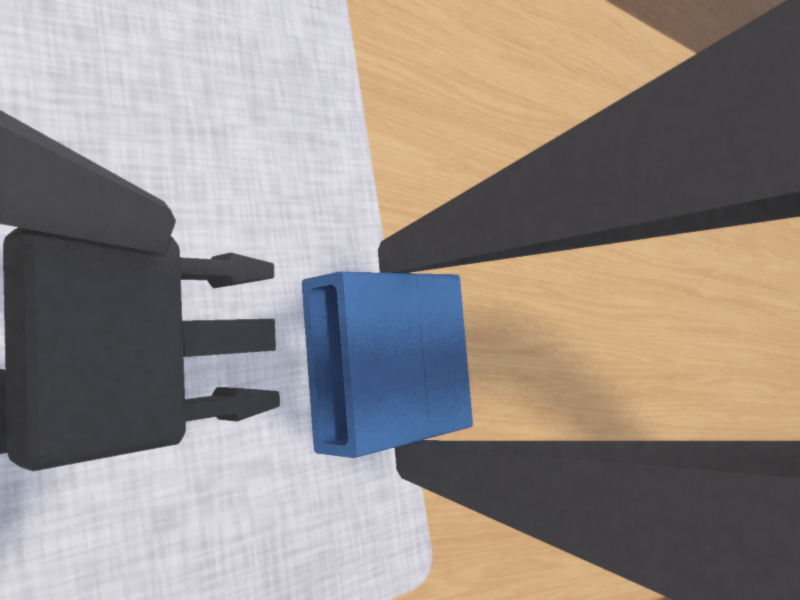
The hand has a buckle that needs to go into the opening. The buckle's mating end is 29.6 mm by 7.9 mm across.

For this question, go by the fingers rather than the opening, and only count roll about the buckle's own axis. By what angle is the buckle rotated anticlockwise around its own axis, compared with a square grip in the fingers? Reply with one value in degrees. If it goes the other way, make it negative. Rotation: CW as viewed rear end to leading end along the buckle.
31

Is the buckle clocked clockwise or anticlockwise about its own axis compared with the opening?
clockwise

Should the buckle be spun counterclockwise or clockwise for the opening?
Counterclockwise

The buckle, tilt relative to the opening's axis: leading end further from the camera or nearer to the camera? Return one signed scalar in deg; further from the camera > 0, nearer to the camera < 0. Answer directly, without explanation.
3

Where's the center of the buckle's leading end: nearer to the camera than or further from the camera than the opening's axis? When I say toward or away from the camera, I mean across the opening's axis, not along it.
further

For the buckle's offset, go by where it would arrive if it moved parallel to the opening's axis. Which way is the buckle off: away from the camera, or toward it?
away
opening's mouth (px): (327, 364)
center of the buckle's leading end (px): (264, 335)
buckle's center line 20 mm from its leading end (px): (162, 339)
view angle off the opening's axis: 52 degrees
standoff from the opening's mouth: 10.1 mm
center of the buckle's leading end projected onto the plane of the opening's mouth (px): (307, 332)
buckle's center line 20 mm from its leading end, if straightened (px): (158, 341)
